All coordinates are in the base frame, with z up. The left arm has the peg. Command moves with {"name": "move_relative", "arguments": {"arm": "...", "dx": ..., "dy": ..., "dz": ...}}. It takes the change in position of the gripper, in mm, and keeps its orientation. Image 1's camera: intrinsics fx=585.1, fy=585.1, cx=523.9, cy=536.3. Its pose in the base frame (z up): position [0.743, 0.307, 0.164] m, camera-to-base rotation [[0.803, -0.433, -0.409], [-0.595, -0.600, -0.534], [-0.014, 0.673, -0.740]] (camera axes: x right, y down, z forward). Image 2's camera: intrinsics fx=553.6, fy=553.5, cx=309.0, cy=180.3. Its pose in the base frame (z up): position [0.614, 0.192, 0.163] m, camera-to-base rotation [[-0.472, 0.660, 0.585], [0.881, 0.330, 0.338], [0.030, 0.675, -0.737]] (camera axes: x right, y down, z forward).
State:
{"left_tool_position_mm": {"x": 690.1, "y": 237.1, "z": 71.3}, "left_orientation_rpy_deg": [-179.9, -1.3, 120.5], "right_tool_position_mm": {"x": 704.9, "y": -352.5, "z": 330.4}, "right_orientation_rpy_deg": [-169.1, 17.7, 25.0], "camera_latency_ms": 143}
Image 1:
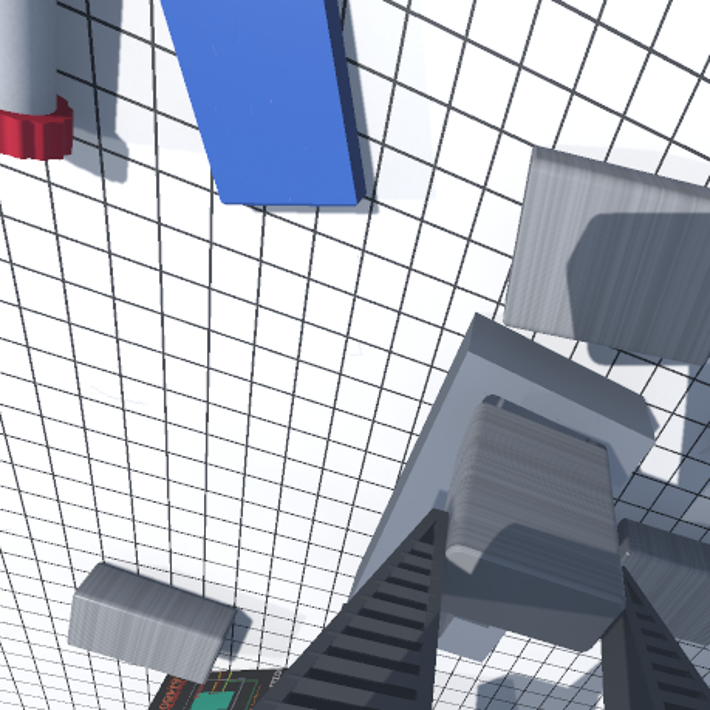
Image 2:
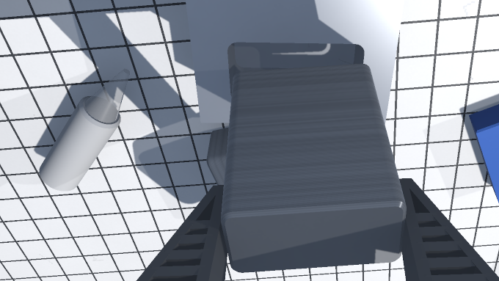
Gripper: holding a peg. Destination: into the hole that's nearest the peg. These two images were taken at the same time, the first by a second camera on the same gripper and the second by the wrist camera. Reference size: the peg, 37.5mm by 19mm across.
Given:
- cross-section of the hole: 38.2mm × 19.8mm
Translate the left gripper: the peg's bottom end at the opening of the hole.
{"name": "move_relative", "arguments": {"arm": "left", "dx": -1.4, "dy": -2.9, "dz": -7.1}}

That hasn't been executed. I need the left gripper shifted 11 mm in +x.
{"name": "move_relative", "arguments": {"arm": "left", "dx": 11.0, "dy": 0.0, "dz": 0.0}}
